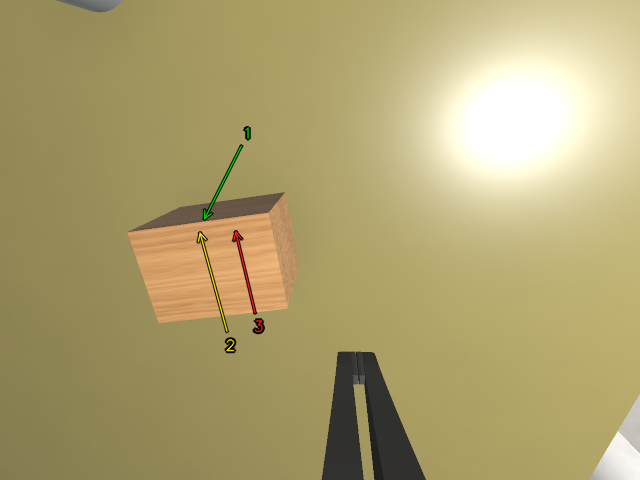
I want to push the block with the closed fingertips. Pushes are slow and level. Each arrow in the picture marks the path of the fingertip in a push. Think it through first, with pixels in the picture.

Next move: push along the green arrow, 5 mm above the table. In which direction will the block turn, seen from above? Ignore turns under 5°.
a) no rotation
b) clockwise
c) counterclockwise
Center of mass: (227, 251)
Path: (241, 145) to (204, 218)
Looking along the push, its line passes 29 mm right of the center of mass.
Pushing on the right turns it counterclockwise.
Answer: c
